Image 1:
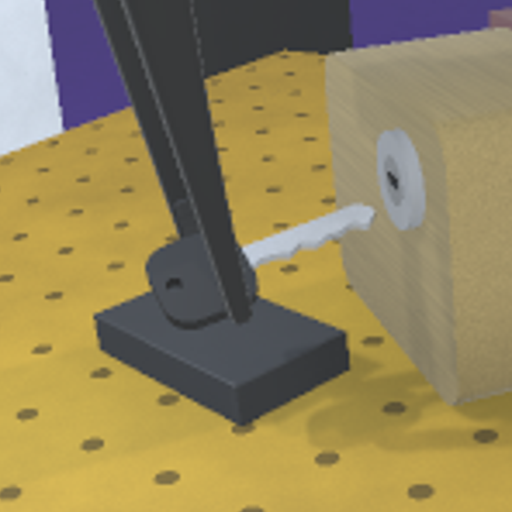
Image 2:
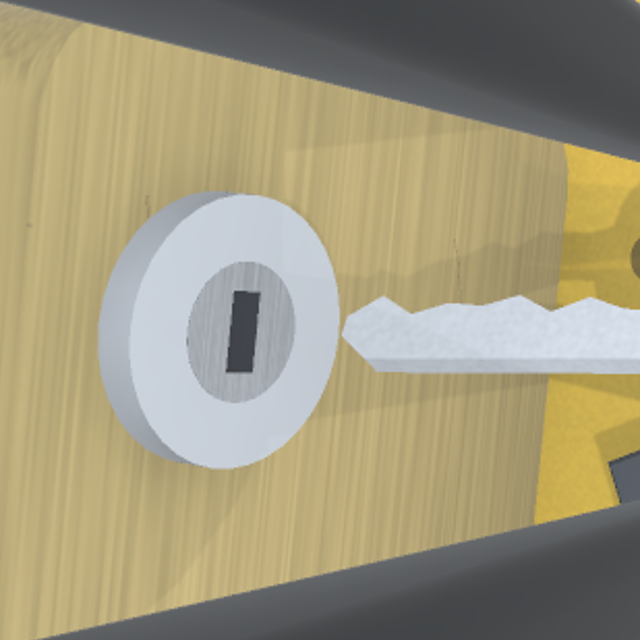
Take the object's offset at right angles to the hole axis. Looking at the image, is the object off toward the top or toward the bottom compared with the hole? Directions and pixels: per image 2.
It's off toward the top of the image.
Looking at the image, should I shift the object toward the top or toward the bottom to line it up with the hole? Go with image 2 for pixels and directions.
Shift it toward the bottom of the image.
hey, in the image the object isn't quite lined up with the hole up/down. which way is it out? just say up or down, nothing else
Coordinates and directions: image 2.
up
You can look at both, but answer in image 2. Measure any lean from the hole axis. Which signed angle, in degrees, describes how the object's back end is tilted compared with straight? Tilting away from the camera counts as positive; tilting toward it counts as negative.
+7°
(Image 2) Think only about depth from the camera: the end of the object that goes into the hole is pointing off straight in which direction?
Toward the camera
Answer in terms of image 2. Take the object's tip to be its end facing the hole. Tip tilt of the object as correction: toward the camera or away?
As correction, the tip should be tilted 7° away from the camera.
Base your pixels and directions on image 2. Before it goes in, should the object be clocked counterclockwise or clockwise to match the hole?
counterclockwise
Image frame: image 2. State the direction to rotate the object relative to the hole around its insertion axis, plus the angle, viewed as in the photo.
counterclockwise, 30°
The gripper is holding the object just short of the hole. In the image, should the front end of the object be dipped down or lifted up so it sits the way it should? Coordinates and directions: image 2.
up
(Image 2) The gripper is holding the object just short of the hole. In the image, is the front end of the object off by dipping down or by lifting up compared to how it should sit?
down
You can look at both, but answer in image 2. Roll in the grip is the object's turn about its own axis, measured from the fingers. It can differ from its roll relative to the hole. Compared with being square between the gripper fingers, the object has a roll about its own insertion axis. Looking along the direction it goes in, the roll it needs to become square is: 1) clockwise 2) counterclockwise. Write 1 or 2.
2
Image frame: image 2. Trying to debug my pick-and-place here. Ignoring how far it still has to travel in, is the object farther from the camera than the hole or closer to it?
Farther
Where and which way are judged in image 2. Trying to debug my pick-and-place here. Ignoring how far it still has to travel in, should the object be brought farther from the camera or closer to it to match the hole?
Closer
